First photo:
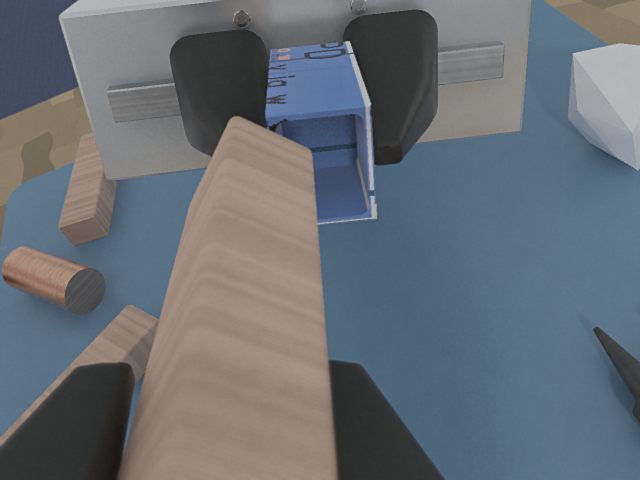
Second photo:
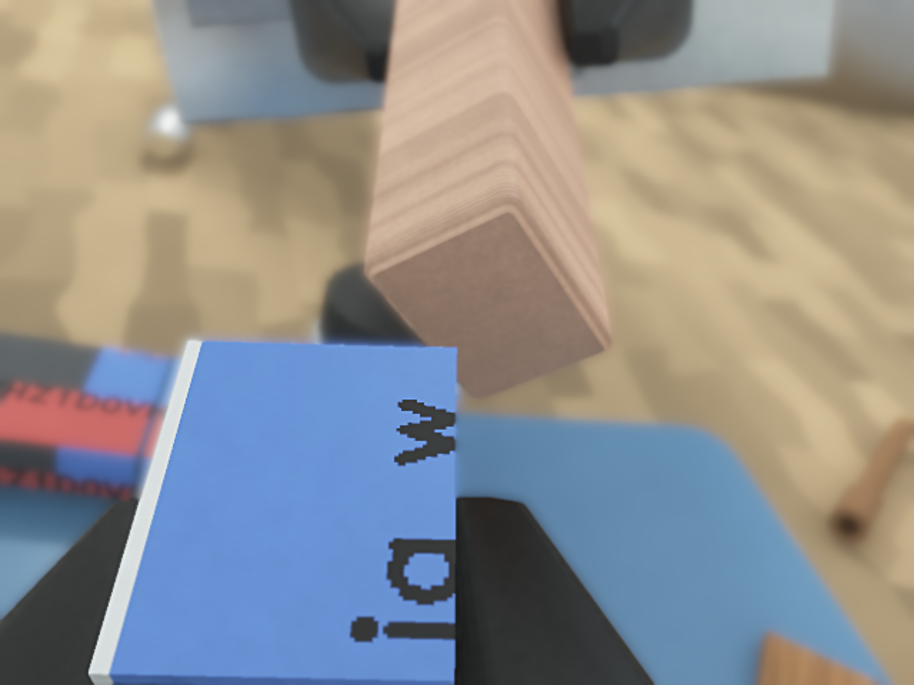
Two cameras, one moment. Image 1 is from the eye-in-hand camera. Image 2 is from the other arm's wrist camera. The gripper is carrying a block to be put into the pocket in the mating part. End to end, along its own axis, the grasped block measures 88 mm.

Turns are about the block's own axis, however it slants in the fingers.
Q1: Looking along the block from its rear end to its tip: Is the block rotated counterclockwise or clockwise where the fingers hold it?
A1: clockwise
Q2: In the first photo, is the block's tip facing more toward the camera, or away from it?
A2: away
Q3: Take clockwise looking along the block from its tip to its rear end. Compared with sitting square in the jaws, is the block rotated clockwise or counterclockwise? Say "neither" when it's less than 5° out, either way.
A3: counterclockwise
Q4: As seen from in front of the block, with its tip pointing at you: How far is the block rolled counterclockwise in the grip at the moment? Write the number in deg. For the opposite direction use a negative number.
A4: 26
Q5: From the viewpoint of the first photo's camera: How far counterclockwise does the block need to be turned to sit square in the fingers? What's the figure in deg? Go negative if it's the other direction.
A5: 26
